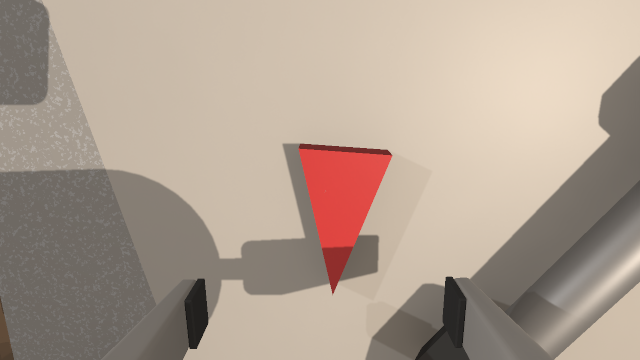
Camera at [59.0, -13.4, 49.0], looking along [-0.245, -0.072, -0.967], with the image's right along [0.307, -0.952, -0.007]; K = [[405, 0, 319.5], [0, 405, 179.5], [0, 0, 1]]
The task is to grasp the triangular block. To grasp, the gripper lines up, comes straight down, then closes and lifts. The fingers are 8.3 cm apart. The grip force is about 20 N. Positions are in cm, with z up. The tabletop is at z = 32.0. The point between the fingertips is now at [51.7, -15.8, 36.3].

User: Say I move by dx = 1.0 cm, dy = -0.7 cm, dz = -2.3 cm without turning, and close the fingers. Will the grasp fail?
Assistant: Yes.

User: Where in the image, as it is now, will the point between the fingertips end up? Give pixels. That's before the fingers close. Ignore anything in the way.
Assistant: [349, 253]

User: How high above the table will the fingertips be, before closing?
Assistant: 2.1 cm

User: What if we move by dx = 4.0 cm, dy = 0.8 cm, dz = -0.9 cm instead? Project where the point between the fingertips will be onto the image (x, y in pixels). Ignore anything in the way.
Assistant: [338, 182]

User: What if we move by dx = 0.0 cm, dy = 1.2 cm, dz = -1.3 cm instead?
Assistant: [294, 272]
